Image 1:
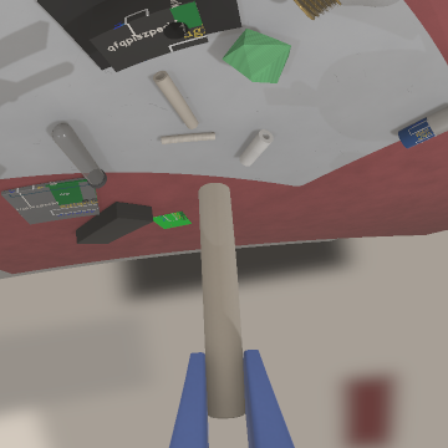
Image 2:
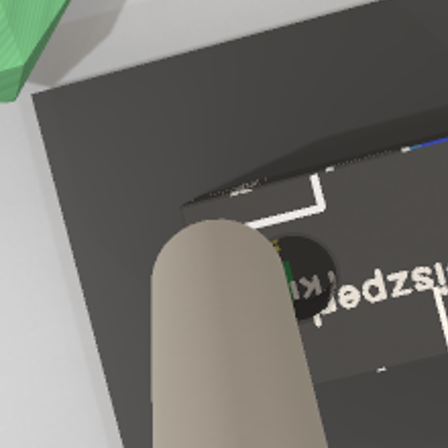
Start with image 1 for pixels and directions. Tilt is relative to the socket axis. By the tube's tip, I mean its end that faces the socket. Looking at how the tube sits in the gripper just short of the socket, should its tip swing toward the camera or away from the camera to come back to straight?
Its tip should swing 14° toward the camera.
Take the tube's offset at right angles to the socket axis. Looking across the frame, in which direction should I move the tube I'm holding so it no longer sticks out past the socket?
To the left.
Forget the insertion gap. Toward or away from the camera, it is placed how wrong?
Too far away from the camera
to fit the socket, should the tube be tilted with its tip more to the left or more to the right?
left
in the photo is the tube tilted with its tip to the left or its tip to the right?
right
